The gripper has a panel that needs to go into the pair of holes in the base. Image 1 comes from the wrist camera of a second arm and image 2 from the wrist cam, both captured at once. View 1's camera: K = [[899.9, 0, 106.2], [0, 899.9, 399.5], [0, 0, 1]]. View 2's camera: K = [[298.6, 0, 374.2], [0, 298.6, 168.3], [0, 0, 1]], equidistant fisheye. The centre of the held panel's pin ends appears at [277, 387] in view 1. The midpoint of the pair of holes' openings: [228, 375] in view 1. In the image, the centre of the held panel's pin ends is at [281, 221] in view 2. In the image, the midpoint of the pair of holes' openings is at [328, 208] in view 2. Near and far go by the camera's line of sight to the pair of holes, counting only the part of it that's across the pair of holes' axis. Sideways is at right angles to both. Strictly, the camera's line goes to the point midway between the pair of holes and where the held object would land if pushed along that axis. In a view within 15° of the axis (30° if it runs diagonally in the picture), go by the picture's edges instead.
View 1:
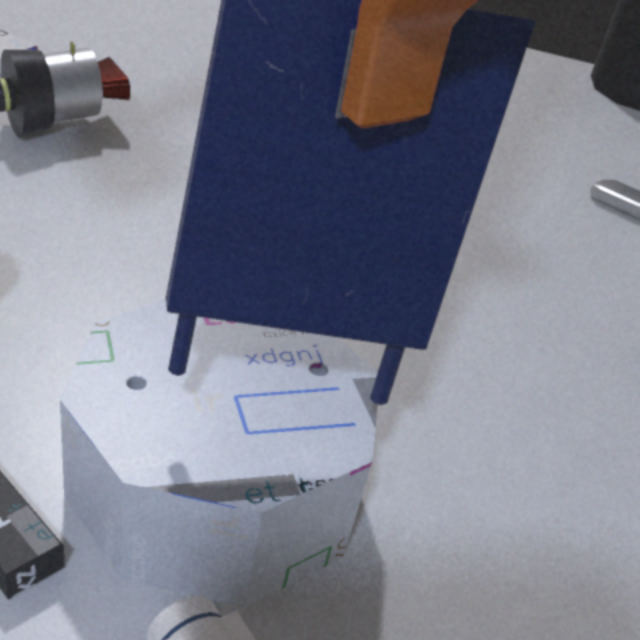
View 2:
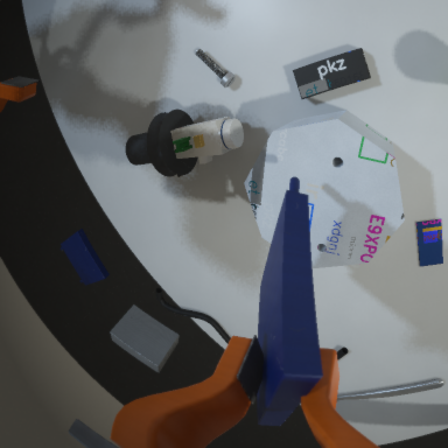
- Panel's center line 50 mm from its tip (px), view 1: [333, 171]
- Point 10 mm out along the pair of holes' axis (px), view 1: [232, 345]
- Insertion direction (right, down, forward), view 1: [0.00, 0.73, 0.69]
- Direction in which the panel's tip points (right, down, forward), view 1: [-0.15, 0.88, 0.44]
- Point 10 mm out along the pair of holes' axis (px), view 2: [325, 217]
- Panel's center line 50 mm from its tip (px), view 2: [278, 314]
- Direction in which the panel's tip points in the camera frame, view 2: [-0.20, -0.50, 0.84]
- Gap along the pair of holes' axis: 0.0129 m
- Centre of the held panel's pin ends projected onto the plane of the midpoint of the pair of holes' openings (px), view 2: [289, 210]
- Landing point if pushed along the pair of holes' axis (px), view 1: [270, 427]
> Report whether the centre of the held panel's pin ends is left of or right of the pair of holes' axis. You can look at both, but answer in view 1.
Right
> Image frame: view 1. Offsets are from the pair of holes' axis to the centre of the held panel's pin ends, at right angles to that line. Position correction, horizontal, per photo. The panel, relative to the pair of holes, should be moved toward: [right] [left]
Left
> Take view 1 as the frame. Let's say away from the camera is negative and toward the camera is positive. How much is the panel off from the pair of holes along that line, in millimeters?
+16.3 mm
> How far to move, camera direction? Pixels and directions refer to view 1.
16.3 mm away from the camera.
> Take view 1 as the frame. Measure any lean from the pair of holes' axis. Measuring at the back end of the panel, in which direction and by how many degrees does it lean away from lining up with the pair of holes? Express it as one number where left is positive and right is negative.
-4°
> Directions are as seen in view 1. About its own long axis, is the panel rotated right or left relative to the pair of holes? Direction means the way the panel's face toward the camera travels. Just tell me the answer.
Left
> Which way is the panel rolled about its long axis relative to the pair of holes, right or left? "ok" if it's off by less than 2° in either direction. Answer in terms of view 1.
Left
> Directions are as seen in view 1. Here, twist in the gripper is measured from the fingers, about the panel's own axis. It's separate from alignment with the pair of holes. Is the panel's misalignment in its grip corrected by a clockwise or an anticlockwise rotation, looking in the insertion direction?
Anticlockwise
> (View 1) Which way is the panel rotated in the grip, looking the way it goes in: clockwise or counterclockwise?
clockwise
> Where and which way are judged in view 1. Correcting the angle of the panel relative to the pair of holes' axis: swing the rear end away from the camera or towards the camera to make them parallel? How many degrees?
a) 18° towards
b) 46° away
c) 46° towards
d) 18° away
a
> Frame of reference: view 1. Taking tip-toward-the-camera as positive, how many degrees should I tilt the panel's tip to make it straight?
-18 degrees
